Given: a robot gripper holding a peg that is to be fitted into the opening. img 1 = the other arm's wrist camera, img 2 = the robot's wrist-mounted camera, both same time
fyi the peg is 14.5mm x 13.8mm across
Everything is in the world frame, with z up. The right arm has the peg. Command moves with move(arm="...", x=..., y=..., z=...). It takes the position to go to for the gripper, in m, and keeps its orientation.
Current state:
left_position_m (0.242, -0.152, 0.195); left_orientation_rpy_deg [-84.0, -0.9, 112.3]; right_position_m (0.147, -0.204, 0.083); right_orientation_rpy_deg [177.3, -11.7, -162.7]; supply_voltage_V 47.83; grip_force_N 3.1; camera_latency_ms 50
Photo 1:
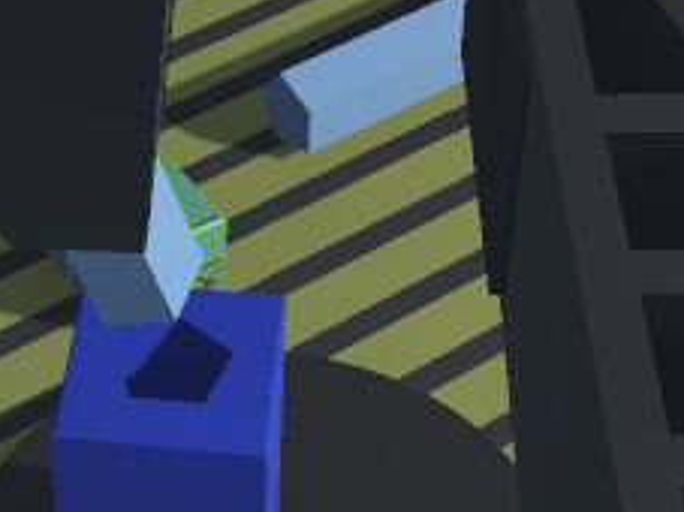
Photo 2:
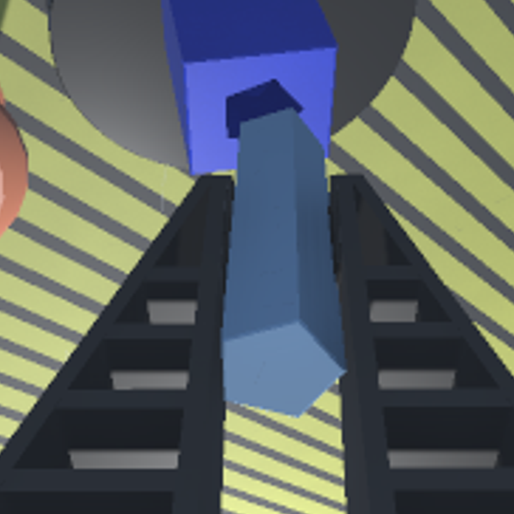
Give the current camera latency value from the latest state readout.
50 ms
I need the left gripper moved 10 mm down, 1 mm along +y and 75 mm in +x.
move(arm="left", x=0.317, y=-0.151, z=0.185)
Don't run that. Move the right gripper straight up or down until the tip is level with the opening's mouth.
move(arm="right", x=0.147, y=-0.204, z=0.070)
